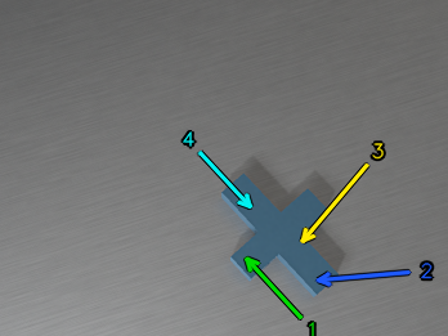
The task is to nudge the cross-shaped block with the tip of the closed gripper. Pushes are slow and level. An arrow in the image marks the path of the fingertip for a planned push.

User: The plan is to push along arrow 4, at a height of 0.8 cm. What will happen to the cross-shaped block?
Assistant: It slides along with almost no turn.
